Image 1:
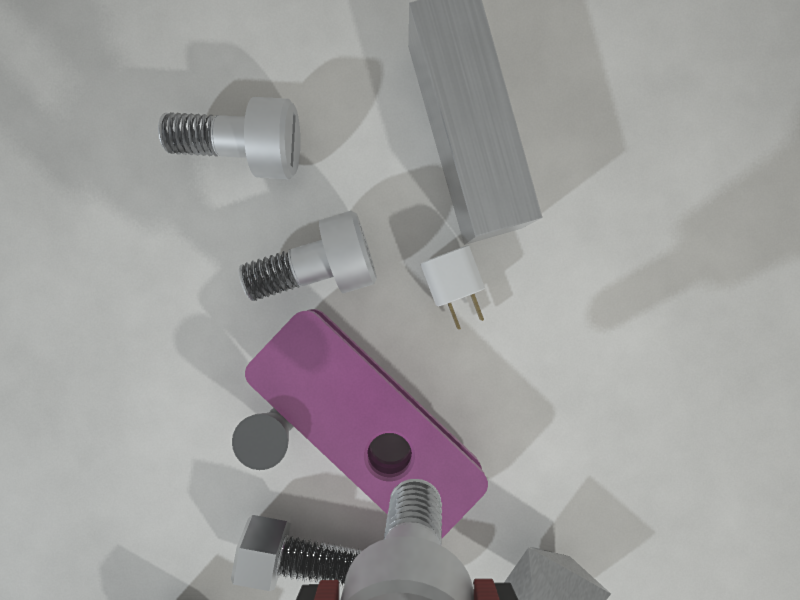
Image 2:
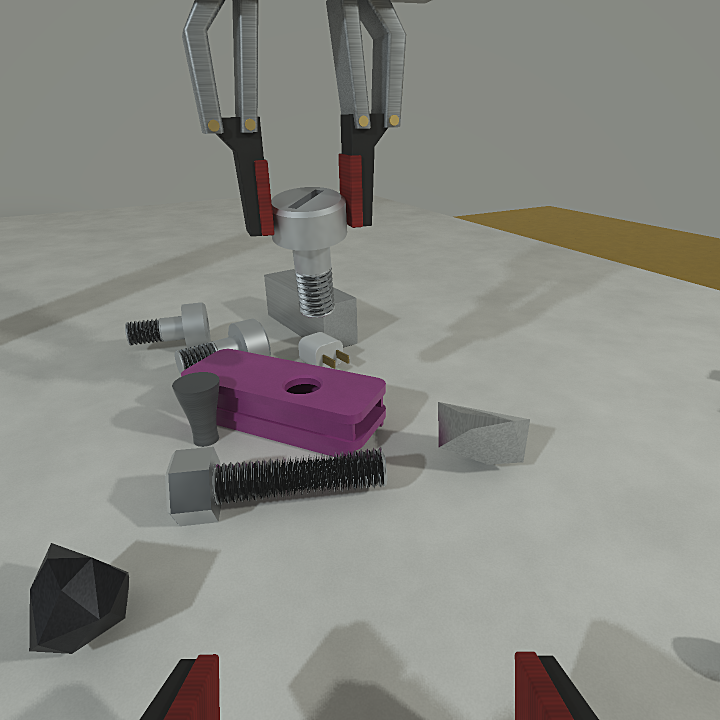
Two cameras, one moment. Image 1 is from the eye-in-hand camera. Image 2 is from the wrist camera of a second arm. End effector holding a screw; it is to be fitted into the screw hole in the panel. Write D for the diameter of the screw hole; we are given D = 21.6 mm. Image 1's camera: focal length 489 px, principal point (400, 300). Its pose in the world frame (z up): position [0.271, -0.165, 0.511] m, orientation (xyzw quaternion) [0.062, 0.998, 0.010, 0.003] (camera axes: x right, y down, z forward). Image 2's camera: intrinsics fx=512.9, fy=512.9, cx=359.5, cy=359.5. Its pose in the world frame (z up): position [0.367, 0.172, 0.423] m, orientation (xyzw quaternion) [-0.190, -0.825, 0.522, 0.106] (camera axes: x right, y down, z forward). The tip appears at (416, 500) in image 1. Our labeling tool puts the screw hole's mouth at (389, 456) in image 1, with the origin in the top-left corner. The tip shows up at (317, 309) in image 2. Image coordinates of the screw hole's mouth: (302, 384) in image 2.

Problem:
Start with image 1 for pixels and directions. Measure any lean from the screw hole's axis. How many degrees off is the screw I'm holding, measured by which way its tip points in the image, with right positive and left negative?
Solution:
4°
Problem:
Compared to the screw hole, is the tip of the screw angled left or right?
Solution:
Right.
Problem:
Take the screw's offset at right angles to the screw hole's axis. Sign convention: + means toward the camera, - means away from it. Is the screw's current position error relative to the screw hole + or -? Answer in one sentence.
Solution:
The error is -.
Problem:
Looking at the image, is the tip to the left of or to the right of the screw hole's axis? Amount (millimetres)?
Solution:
Right, 11 mm
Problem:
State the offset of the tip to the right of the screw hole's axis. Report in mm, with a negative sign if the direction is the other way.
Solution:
11
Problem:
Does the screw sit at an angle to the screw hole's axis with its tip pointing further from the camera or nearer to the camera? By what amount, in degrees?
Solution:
Nearer, 11 deg
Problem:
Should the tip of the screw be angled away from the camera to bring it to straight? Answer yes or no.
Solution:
yes
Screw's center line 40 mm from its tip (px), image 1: (409, 581)
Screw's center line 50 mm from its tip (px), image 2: (308, 223)
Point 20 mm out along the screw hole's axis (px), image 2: (300, 353)
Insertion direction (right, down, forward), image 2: [0.02, 0.90, 0.43]
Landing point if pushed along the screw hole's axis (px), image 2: (321, 381)
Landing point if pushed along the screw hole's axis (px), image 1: (413, 459)
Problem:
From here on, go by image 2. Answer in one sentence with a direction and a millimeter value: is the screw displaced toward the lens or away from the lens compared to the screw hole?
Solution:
It is displaced 1 mm away from the lens.
